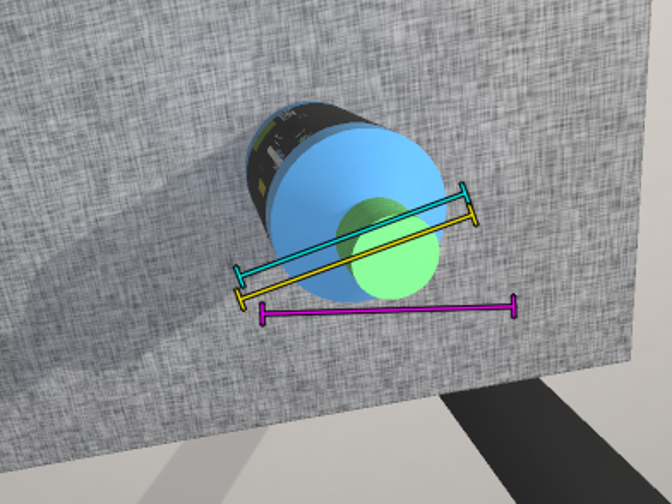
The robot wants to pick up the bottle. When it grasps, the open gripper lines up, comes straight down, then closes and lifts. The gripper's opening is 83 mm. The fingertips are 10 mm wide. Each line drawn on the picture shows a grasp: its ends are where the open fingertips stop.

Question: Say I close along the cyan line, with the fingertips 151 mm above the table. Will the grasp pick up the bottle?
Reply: Yes
